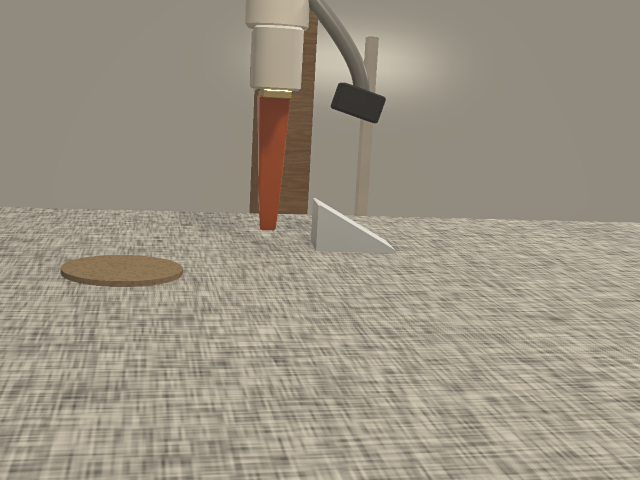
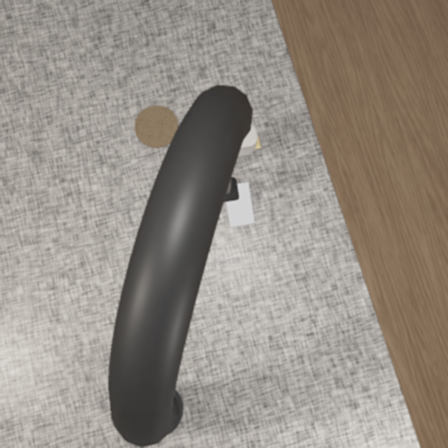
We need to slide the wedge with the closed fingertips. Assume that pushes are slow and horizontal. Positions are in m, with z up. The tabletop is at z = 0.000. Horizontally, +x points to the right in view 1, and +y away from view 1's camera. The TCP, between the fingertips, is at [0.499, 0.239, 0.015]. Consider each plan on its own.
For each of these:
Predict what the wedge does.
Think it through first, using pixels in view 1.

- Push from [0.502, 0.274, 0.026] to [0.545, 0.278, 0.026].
Center of mass: [341, 231]
Path: [273, 211] to [321, 213]
Looking along the push, its line passes 0.022 m left of the center of mass.
Pushing on the left turns it clockwise.
Answer: It slides, and turns clockwise by about 15° (seen from above).

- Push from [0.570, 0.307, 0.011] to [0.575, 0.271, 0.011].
Center of mass: [341, 231]
Path: [346, 226] to [352, 232]
Looking along the push, its line passes 0.012 m left of the center of mass.
Pushing on the left turns it clockwise.
Answer: It slides, and turns clockwise by about 10° (seen from above).

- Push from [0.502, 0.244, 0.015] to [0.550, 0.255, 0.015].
Center of mass: [341, 231]
Path: [270, 229] to [325, 230]
Looking along the push, its line passes 0.001 m left of the center of mass.
That leaves almost no lever to turn it.
Answer: It slides along with almost no turn.

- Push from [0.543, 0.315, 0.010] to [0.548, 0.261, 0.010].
Center of mass: [341, 231]
Path: [317, 223] to [323, 233]
Looking along the push, its line passes 0.015 m right of the center of mass.
Pushing on the right turns it counterclockwise.
Answer: It slides, and turns counterclockwise by about 25° (seen from above).

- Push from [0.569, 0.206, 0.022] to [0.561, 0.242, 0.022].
Center of mass: [341, 231]
Path: [349, 233] to [338, 225]
Looking along the push, its line passes 0.007 m left of the center of mass.
Pushing on the left turns it clockwise.
Answer: It slides, and turns clockwise by about 5° (seen from above).

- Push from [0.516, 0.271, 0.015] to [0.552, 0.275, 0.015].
Center of mass: [341, 231]
Path: [288, 224] to [327, 226]
Looking along the push, its line passes 0.019 m left of the center of mass.
Pushing on the left turns it clockwise.
Answer: It slides, and turns clockwise by about 20° (seen from above).

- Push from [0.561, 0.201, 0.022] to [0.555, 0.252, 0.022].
Center of mass: [341, 231]
Path: [340, 234] to [332, 223]
Looking along the push, its line passes 0.010 m left of the center of mass.
Pushing on the left turns it clockwise.
Answer: It slides, and turns clockwise by about 15° (seen from above).
